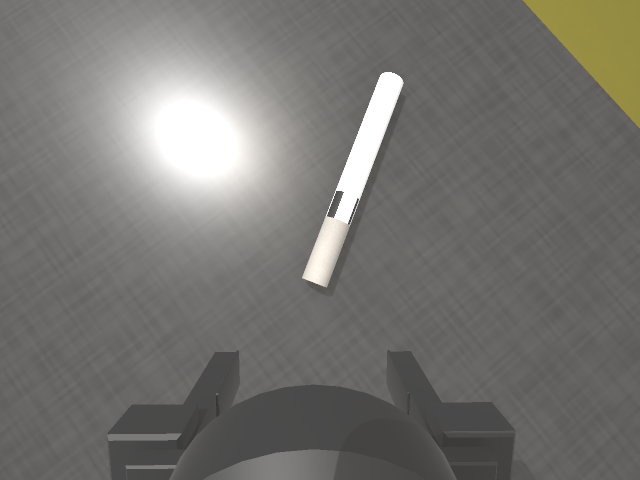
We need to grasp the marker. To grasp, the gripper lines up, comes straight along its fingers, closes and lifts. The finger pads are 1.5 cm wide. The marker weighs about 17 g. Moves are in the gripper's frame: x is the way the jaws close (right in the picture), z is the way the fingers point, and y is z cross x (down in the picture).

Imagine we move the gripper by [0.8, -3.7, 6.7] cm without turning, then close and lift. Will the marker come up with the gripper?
No.

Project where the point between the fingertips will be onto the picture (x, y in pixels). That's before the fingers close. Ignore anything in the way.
[326, 251]

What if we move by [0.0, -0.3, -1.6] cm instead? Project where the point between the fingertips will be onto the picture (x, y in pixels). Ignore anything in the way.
[313, 379]
